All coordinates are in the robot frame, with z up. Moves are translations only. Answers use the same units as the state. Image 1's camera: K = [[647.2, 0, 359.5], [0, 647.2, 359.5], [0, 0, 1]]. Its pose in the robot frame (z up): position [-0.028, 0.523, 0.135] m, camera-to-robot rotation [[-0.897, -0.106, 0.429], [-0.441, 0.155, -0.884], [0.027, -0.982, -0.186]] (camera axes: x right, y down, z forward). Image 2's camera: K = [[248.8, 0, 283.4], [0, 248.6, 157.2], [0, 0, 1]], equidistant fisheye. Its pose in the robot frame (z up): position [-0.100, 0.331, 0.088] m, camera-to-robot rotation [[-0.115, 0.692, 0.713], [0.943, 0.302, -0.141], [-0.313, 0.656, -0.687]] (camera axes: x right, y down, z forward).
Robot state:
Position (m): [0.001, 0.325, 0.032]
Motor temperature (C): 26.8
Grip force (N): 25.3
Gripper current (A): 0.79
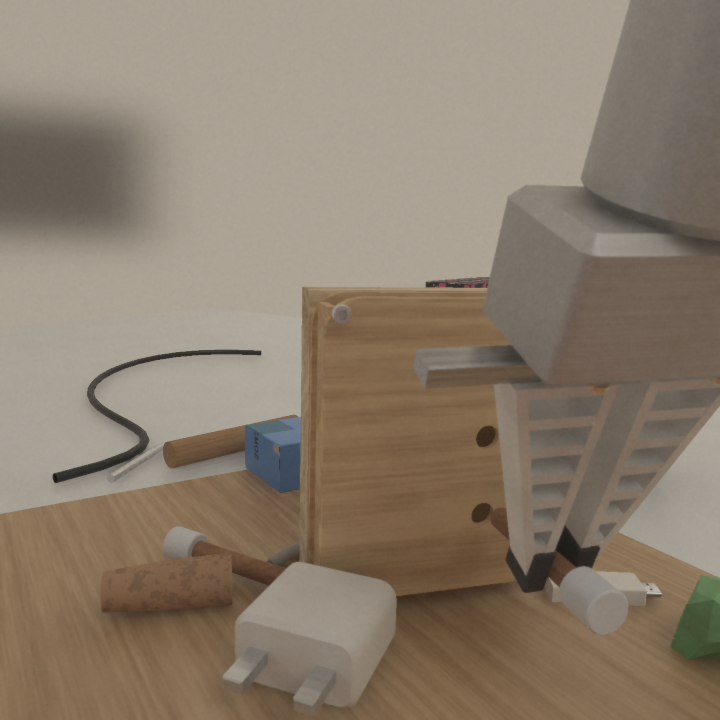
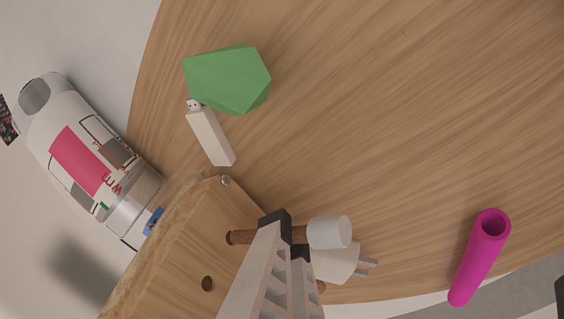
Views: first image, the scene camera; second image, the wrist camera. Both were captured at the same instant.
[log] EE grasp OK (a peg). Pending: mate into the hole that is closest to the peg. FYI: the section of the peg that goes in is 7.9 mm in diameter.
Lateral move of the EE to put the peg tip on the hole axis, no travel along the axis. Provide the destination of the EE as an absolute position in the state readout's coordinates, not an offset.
[0.003, 0.327, 0.030]

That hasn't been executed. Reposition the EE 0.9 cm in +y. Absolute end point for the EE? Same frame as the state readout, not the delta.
[0.001, 0.334, 0.032]

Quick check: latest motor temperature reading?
26.8 C
